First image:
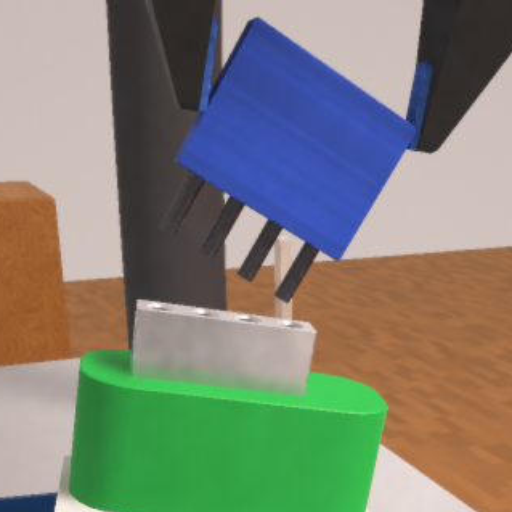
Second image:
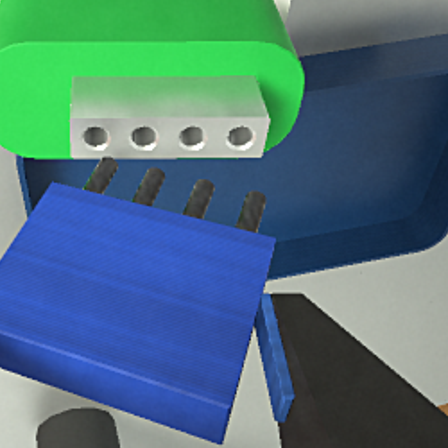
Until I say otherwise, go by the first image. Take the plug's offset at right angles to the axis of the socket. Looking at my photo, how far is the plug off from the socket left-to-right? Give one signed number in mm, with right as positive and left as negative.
-1.5 mm
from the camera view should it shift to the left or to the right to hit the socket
to the right
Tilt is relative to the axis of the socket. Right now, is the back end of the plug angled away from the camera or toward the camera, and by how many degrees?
Away from the camera, 3 degrees
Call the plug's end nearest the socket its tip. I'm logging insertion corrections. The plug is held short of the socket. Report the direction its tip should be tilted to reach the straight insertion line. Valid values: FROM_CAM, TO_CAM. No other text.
FROM_CAM
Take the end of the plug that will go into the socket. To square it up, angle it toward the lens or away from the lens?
Away from the lens
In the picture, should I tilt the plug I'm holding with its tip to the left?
No
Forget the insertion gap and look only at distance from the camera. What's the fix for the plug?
Move it toward the camera.
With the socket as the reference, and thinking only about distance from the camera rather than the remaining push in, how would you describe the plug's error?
Further from the camera than the target
